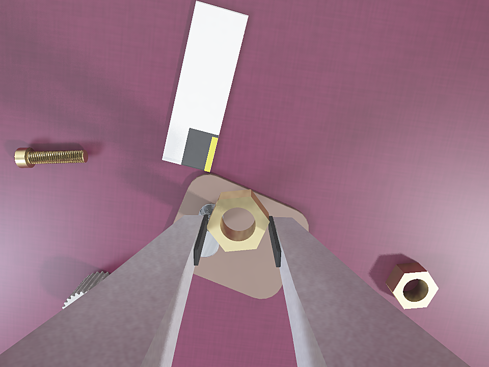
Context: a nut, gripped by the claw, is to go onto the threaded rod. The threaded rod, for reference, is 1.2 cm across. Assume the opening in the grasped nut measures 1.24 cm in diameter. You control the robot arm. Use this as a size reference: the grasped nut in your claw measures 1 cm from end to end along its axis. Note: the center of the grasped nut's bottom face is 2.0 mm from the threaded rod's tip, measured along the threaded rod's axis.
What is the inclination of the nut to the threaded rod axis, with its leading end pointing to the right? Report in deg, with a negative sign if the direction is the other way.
2
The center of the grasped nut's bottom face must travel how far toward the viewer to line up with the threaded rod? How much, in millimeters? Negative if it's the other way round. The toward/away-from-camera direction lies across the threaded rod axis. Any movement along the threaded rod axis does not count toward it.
-14.2
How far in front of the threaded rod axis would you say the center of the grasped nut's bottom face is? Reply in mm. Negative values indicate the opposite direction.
14.2
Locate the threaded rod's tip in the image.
[204, 243]
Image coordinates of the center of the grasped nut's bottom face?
[238, 215]
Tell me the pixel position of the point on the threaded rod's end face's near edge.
[205, 230]
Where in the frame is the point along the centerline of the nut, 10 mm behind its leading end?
[237, 224]
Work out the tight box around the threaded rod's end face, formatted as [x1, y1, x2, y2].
[189, 229, 218, 257]
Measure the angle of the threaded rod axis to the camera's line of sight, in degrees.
24
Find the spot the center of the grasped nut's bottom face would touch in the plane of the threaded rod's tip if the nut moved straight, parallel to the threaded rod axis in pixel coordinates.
[238, 213]
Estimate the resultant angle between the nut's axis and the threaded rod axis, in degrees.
2
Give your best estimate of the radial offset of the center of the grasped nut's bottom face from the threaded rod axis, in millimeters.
18.3
